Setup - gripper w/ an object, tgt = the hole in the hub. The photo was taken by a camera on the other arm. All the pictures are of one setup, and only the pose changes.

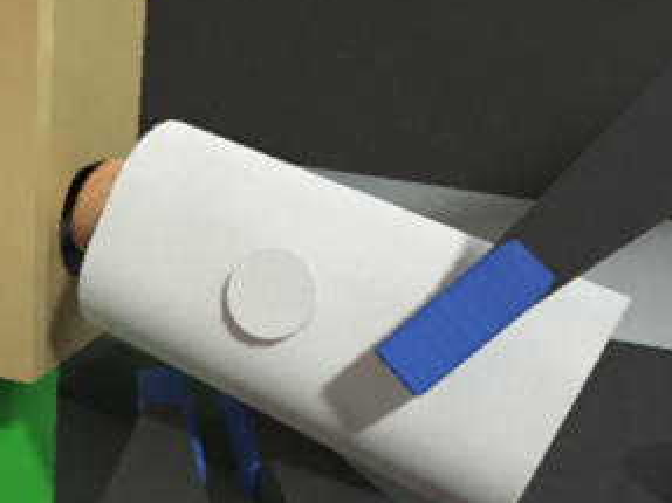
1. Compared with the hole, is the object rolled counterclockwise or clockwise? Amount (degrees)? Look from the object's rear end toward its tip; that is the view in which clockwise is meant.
18 deg clockwise
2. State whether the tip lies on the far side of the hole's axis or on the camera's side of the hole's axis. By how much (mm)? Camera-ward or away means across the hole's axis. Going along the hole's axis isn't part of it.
1 mm to the far side
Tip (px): (108, 208)
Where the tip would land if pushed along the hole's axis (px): (94, 206)

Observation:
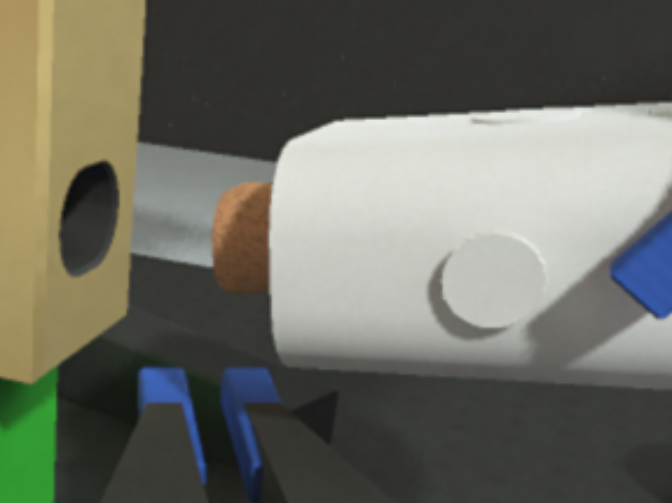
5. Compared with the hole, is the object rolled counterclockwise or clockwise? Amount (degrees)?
0 deg
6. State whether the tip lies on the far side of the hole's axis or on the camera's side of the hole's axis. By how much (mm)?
3 mm to the far side
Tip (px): (233, 237)
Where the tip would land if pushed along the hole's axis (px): (96, 217)

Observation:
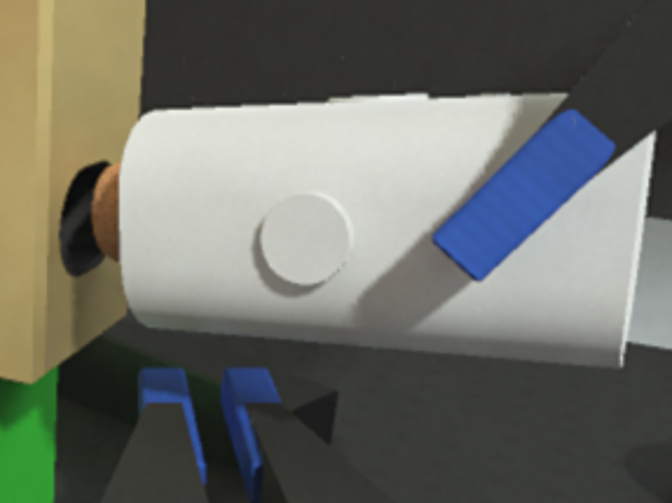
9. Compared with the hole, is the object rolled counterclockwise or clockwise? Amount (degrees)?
4 deg clockwise
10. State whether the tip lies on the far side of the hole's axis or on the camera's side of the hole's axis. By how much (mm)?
5 mm to the far side
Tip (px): (124, 210)
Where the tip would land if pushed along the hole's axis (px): (101, 207)

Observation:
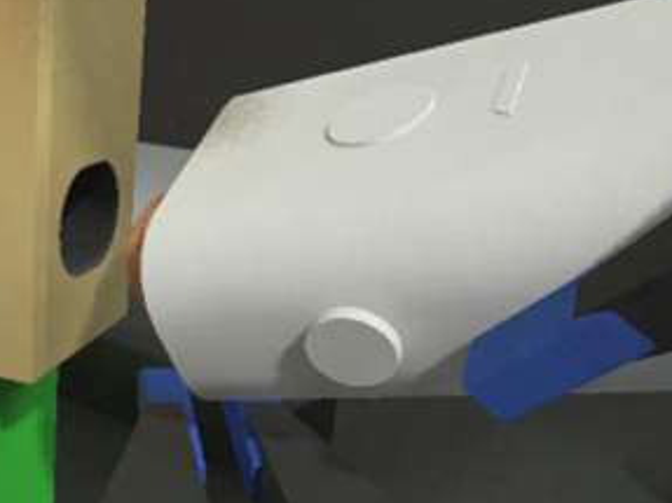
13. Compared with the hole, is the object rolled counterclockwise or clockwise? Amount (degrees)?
25 deg counterclockwise
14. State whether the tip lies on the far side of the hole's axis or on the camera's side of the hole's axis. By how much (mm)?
1 mm to the far side
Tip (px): (160, 253)
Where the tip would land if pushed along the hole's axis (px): (90, 242)

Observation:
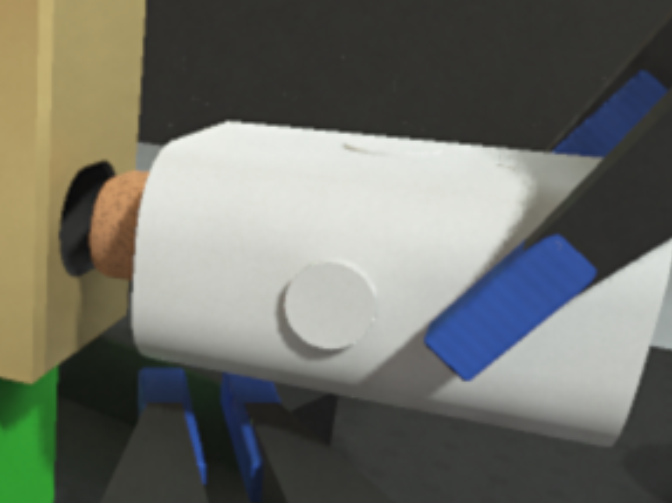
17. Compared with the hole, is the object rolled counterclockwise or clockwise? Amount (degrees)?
0 deg
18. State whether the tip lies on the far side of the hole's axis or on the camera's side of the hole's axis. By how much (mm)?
0 mm
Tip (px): (116, 222)
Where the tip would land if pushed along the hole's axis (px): (90, 218)

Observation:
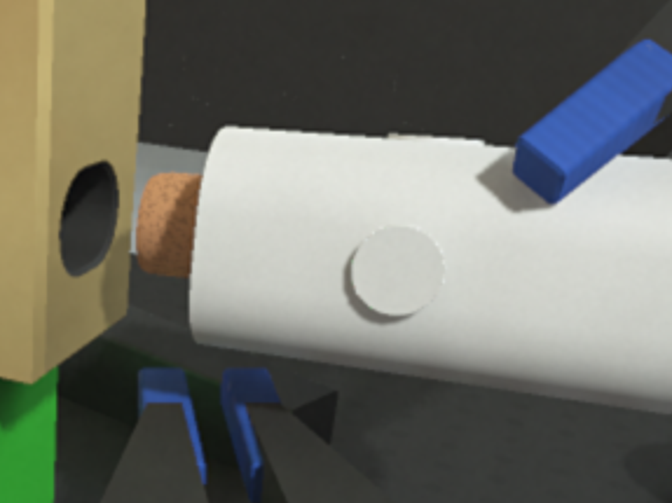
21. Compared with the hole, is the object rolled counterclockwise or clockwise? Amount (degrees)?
7 deg clockwise
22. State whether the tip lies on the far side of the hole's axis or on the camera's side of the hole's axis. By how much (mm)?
4 mm to the far side
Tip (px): (156, 222)
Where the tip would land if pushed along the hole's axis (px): (99, 214)

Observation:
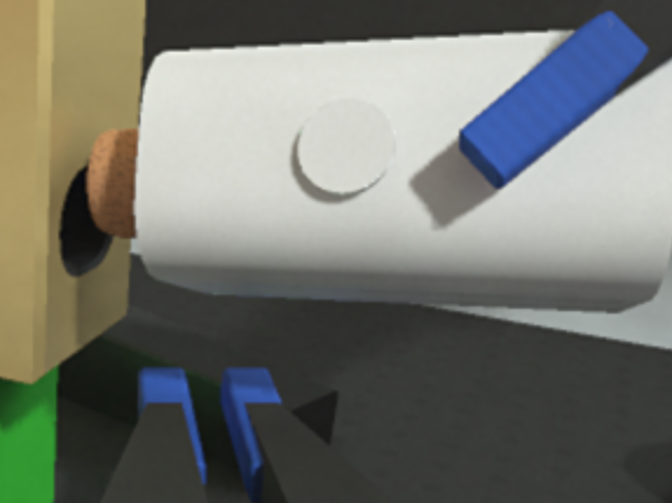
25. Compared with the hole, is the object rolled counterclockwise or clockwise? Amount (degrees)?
19 deg clockwise
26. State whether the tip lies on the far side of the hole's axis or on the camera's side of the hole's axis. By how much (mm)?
2 mm to the camera's side
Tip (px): (112, 185)
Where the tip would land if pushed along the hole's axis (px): (92, 183)

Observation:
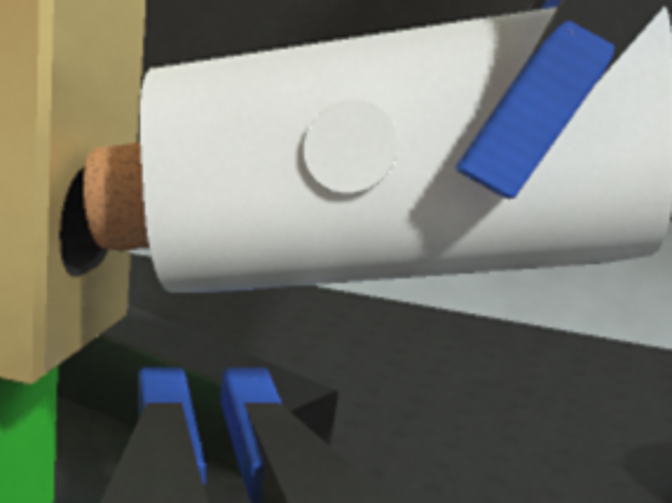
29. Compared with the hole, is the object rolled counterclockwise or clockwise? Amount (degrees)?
15 deg clockwise
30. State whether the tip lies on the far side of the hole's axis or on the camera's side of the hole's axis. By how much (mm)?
1 mm to the camera's side
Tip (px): (104, 201)
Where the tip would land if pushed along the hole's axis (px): (91, 199)
